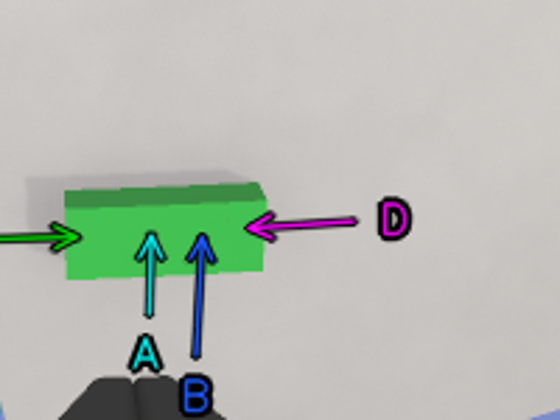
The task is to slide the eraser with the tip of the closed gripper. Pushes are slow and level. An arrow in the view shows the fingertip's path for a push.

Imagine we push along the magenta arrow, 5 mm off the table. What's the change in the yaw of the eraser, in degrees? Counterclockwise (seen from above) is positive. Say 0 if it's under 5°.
0
